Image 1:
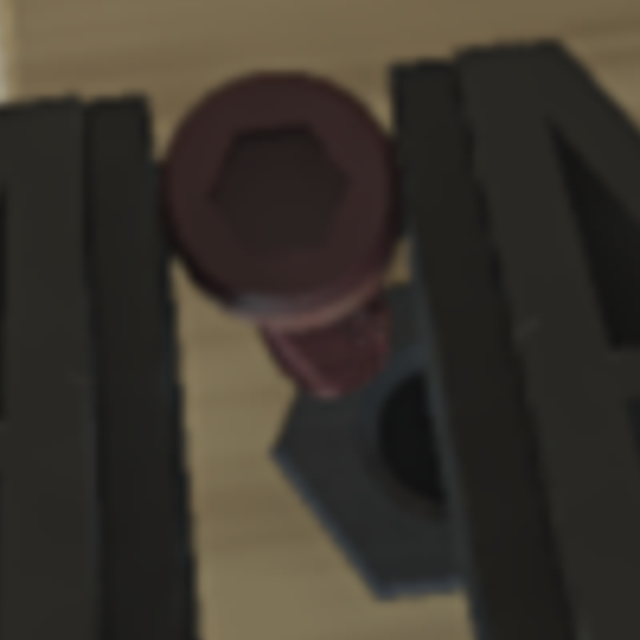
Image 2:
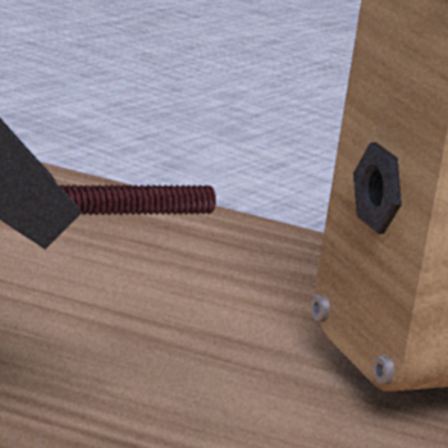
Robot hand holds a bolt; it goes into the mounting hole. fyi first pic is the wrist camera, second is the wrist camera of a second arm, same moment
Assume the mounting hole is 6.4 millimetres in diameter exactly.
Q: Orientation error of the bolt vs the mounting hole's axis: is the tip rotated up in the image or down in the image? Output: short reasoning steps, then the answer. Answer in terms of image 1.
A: Tip at [329, 334]
30 mm back along its center line: [287, 213]
If it were straight, that would be at [317, 183]
The difference has a component of 28.5 px down in the image
At about 30.95 px/mm, that's 28.5 / 30.95 = 0.9 mm
Its tail end leans asin(0.9 / 30) = 2° that way, so its tip points up in the image
Final answer: Up
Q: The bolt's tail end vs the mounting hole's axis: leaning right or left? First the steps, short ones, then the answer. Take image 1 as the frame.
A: Tip at [329, 334]
30 mm back along its center line: [287, 213]
If it were straight, that would be at [317, 183]
The difference has a component of 31.2 px left
At about 31.21 px/mm, that's 31.2 / 31.21 = 1.0 mm
Its tail end leans asin(1.0 / 30) = 2° that way, so its tip points right
Final answer: Left
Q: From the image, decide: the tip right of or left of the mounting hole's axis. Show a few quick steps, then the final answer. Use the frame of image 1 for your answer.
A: Tip at [329, 334], mounting hole at [445, 430]
Gap along the axis ≈ 33.2 mm
Pushed straight in, it lands at [339, 449]
Its miss has a component of 107.2 px left
Scale that way ≈ 21.59 px/mm
Offset = 107.2 / 21.59 = 5.0 mm
Final answer: Left
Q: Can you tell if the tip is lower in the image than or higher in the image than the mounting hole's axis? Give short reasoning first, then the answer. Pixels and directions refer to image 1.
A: Tip at [329, 334], mounting hole at [445, 430]
Gap along the axis ≈ 33.2 mm
Pushed straight in, it lands at [339, 449]
Its miss has a component of 17.6 px down in the image
Scale that way ≈ 21.81 px/mm
Offset = 17.6 / 21.81 = 0.8 mm
Final answer: Lower
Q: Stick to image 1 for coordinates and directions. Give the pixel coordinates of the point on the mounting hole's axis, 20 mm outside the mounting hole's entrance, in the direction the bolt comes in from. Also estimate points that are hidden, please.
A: [452, 364]
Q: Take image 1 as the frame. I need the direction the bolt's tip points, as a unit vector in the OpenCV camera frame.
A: [0.12, 0.31, 0.94]
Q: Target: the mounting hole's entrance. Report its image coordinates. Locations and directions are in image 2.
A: [372, 188]
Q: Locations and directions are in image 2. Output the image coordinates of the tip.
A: [210, 199]
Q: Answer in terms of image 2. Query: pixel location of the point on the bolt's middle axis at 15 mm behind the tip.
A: [126, 199]
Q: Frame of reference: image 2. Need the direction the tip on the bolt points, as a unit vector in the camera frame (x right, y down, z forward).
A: [0.88, -0.05, 0.48]
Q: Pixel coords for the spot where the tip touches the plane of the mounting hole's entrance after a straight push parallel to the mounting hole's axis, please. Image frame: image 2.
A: [385, 196]
